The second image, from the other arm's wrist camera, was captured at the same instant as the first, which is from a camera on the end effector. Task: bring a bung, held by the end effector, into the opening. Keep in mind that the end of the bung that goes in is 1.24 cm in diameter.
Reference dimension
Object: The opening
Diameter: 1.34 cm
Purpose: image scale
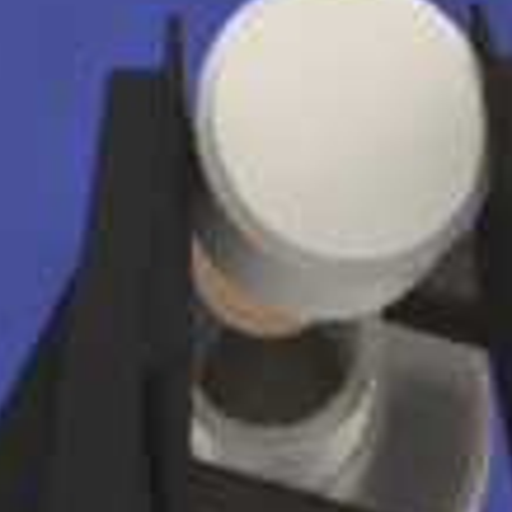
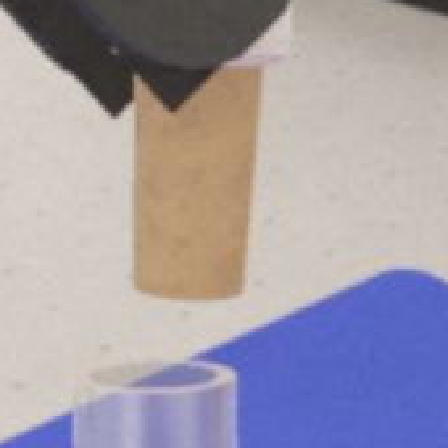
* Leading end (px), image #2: (188, 287)
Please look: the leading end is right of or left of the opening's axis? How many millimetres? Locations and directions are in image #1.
Right, 0.1 mm
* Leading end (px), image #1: (268, 251)
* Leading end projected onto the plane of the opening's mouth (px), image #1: (270, 273)
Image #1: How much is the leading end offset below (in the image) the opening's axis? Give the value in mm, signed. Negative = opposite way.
-3.9
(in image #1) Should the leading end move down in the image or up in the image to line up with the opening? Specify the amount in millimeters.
Down, 3.9 mm
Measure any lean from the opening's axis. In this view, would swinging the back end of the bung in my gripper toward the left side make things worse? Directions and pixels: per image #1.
No
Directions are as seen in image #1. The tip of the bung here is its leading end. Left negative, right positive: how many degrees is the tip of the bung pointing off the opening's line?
-8°
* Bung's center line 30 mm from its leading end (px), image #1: (332, 145)
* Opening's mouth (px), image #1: (269, 329)
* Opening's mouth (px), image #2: (153, 375)
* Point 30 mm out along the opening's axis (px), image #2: (147, 81)
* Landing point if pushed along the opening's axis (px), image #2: (189, 372)
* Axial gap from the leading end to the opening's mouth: 8.9 mm
